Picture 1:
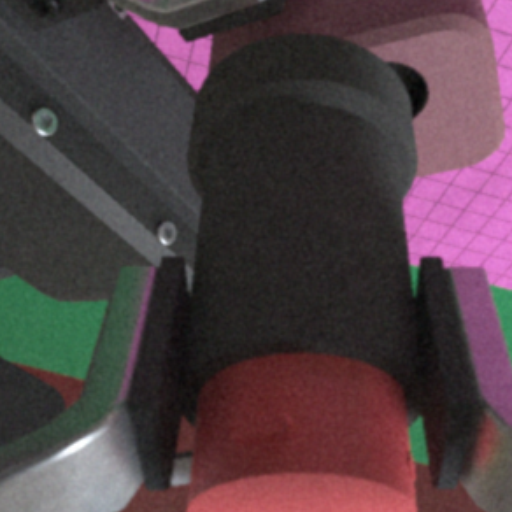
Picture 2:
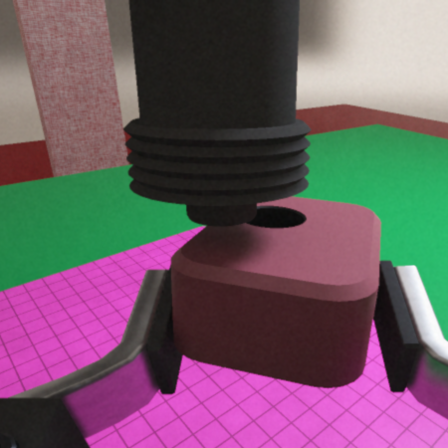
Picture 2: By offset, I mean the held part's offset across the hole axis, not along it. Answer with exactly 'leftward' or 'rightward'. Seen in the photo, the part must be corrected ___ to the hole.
rightward
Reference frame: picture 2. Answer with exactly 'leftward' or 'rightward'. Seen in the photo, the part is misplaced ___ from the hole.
leftward
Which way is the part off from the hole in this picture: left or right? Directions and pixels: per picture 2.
left
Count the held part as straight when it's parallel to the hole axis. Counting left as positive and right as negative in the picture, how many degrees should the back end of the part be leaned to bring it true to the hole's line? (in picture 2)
-2°
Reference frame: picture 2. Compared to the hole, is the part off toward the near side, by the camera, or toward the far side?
Toward the near side, 8.1 mm.
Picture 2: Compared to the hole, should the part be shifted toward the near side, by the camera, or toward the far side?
Toward the far side, 8.1 mm.
